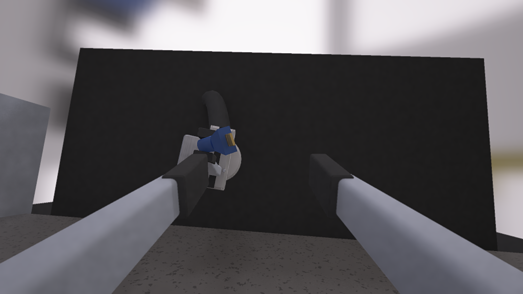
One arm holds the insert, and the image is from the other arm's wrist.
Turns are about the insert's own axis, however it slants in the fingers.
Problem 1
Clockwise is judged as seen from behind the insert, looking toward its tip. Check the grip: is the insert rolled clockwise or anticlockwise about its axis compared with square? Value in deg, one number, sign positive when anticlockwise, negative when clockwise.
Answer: -31

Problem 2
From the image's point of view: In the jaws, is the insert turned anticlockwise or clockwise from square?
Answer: anticlockwise

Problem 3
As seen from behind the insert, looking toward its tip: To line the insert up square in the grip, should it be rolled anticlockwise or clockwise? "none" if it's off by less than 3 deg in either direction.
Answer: anticlockwise
